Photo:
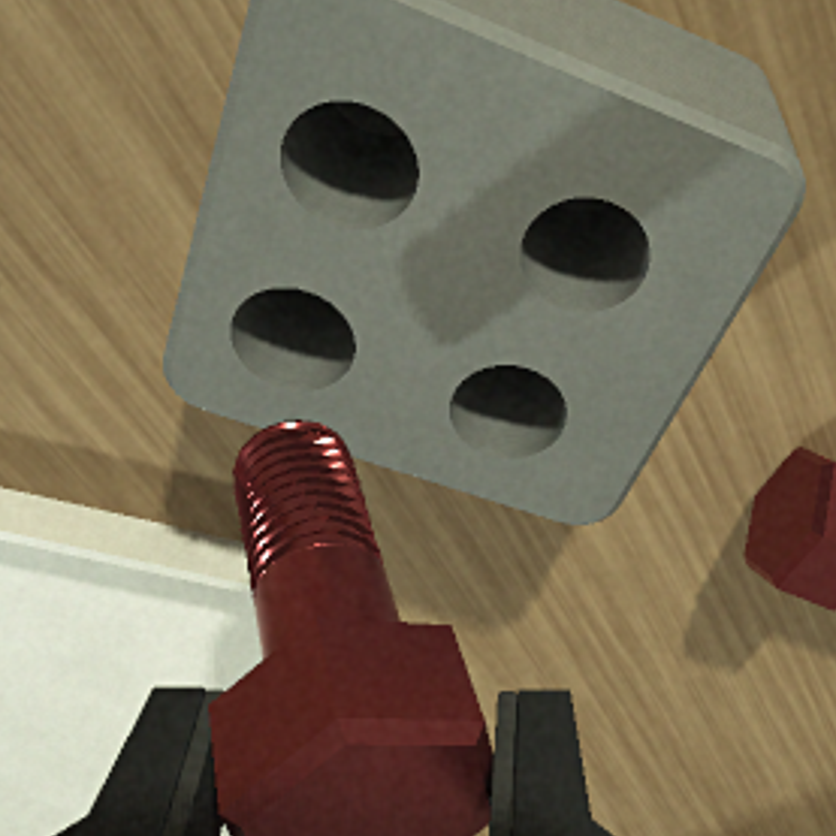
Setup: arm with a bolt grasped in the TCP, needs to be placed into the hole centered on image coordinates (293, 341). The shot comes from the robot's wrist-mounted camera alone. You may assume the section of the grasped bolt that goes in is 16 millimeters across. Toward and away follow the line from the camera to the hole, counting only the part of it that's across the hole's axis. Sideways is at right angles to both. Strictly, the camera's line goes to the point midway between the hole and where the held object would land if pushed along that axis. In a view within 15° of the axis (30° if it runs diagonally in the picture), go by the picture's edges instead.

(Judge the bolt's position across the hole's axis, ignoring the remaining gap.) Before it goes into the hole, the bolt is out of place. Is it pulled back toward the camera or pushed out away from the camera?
Pushed out
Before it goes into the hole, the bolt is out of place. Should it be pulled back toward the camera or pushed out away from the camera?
Pulled back
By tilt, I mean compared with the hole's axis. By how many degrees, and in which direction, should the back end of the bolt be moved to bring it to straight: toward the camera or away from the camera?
9°, away from the camera
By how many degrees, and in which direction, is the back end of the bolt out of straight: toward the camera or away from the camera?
9°, toward the camera
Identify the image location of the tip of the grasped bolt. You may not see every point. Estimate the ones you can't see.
(292, 465)
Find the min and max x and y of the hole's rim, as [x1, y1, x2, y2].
[230, 287, 355, 391]
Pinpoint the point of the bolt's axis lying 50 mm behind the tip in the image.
(359, 756)
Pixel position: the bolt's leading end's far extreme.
(280, 507)
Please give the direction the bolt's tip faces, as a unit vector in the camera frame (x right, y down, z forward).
[-0.34, -0.55, 0.76]
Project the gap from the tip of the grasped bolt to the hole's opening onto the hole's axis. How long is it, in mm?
14 mm
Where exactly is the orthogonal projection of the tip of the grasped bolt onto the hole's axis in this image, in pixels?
(270, 401)
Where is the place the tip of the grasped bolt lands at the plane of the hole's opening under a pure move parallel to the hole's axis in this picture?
(312, 402)
